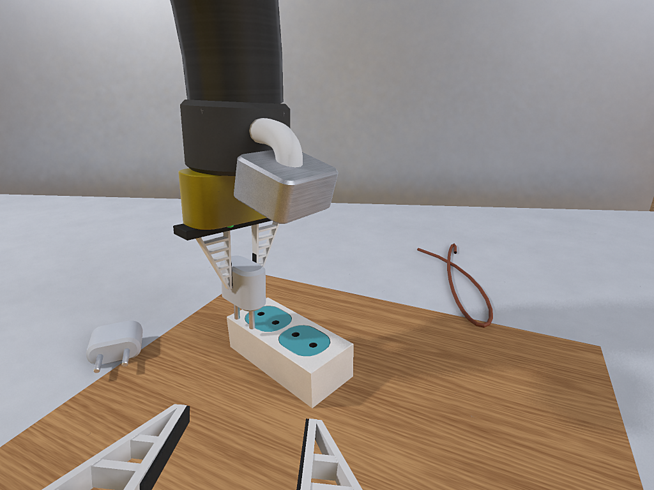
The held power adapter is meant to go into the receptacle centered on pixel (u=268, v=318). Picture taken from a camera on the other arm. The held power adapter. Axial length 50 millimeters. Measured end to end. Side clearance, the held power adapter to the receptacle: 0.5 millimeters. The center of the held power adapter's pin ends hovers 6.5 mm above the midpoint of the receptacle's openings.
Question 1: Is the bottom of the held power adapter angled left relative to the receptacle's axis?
yes

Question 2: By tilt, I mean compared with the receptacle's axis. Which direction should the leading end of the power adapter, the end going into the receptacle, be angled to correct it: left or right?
right

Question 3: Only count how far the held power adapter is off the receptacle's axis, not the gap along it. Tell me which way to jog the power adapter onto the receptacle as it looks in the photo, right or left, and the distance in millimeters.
Right, 19 millimeters

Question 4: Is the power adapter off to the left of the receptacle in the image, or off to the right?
It's off to the left.

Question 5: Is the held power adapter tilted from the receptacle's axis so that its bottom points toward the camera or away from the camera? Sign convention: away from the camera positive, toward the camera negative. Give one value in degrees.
-1

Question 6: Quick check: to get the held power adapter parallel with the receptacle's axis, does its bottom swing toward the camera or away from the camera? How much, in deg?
away, 1°

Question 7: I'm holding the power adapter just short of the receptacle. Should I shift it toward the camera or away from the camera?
I should shift it away from the camera.

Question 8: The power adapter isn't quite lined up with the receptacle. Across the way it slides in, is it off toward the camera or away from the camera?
toward

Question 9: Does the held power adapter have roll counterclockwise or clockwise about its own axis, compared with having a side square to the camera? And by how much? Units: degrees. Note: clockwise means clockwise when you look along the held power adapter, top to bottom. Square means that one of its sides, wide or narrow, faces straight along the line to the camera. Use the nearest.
counterclockwise, 35°
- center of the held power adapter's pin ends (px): [244, 323]
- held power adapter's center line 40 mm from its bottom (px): [242, 275]
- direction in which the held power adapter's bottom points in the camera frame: [-0.04, 0.94, 0.34]
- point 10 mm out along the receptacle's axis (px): [267, 307]
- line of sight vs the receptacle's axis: 58°
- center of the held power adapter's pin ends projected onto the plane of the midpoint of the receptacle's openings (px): [245, 330]
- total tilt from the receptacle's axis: 4°
